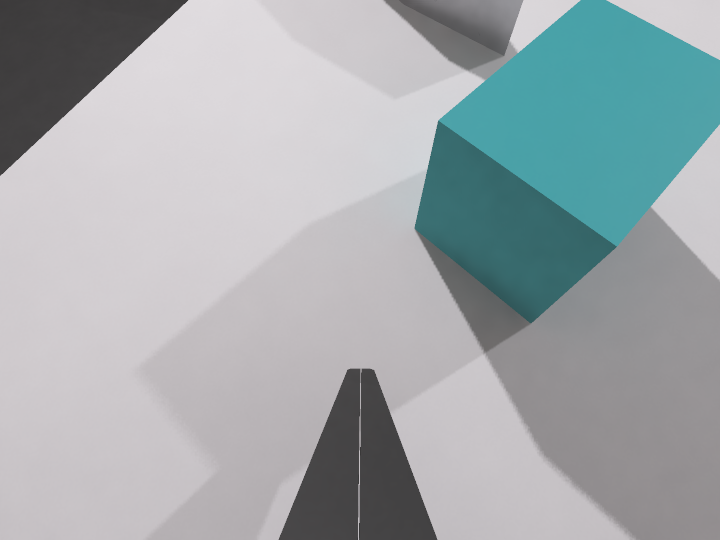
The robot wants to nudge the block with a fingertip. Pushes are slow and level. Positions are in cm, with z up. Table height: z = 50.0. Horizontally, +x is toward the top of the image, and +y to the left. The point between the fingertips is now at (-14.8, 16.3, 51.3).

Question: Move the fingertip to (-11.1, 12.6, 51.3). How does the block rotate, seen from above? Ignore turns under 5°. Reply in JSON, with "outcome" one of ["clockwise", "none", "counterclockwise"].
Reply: {"outcome": "none"}

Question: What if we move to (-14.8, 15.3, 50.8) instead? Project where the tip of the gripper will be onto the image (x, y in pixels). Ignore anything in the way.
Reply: (399, 379)

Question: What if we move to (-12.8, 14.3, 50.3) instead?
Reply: (434, 309)
